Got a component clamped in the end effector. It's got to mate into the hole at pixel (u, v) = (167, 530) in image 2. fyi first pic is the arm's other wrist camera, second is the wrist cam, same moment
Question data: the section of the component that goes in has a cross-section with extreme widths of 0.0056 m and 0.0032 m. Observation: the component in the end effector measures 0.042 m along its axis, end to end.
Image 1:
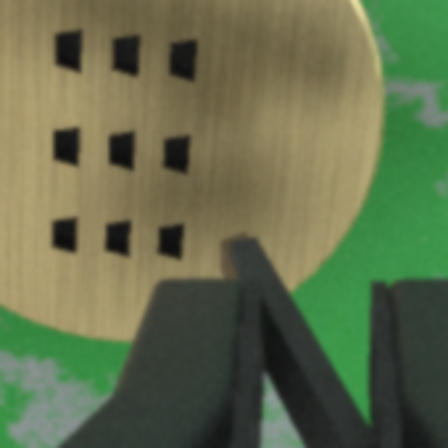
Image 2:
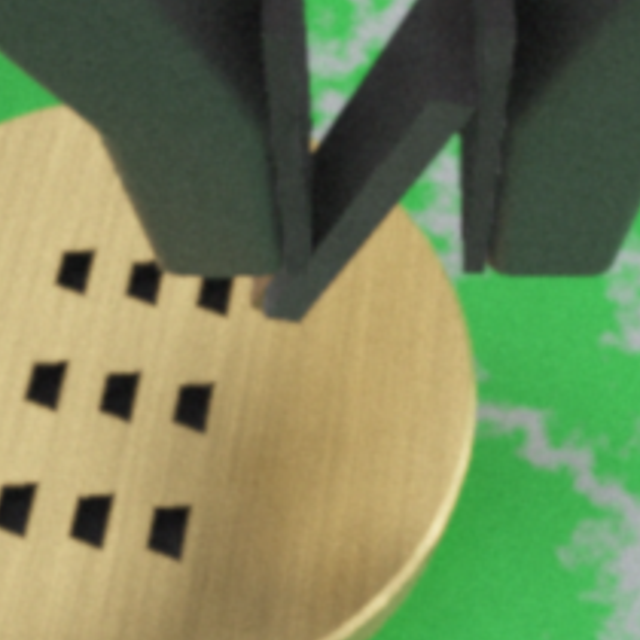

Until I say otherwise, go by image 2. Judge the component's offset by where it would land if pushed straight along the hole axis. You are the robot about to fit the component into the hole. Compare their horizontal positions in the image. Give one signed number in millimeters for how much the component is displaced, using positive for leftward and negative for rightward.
-8.3 mm
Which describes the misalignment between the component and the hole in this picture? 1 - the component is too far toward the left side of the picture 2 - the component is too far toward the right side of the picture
2
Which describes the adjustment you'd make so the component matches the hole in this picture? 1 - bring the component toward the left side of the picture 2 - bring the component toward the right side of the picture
1
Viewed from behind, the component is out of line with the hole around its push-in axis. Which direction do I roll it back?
Clockwise
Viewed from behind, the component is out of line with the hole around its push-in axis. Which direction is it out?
Counterclockwise
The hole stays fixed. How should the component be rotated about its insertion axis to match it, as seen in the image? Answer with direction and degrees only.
clockwise 6.9 degrees
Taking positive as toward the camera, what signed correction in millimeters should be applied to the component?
+11.2 mm
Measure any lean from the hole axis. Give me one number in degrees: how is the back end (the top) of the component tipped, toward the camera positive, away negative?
+6.3°
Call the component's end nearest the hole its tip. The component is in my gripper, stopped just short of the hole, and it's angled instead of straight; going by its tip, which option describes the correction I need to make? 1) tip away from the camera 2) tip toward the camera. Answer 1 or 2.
2
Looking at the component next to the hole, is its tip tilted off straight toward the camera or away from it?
Its tip is tilted off away from the camera.
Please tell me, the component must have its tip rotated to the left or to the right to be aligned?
To the right.
